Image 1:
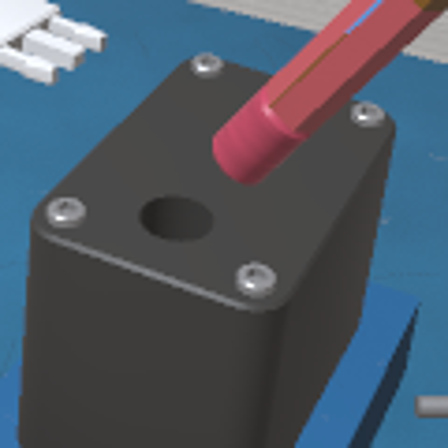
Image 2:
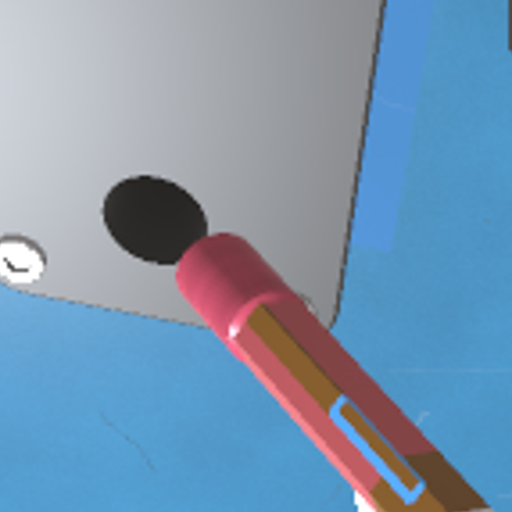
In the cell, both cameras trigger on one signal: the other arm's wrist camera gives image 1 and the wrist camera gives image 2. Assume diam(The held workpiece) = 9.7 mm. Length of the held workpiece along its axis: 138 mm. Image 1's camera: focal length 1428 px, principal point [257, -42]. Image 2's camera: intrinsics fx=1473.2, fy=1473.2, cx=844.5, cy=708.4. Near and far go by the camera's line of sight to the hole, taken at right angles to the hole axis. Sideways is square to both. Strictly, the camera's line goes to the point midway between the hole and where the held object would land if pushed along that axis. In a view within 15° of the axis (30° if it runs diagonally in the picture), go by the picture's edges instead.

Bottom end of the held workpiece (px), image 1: [235, 161]
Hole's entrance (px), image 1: [176, 218]
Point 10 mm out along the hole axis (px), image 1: [183, 163]
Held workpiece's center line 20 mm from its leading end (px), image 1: [318, 81]
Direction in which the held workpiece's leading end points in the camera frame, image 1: [-0.59, 0.63, 0.50]
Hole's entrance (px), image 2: [155, 221]
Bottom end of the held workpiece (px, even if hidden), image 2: [213, 266]
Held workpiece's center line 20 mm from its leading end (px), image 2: [303, 366]
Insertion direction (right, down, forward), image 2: [-0.19, -0.72, 0.66]
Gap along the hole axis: 11.5 mm
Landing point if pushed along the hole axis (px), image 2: [222, 216]
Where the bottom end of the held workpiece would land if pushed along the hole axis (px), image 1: [226, 224]

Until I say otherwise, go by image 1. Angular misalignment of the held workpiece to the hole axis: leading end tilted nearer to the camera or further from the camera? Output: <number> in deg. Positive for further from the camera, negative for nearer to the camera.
11

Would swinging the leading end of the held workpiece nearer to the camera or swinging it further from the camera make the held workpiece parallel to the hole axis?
Nearer

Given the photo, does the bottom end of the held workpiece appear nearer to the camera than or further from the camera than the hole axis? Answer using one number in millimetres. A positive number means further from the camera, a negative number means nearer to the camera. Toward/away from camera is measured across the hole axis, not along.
0.0

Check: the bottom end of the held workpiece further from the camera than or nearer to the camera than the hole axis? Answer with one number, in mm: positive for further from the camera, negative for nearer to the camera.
0.0

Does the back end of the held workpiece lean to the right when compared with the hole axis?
Yes

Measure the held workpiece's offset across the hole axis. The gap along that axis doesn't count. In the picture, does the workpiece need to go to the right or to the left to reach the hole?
It needs to go to the left.

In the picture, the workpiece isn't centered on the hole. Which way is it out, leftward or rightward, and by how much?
Rightward, 7.6 mm
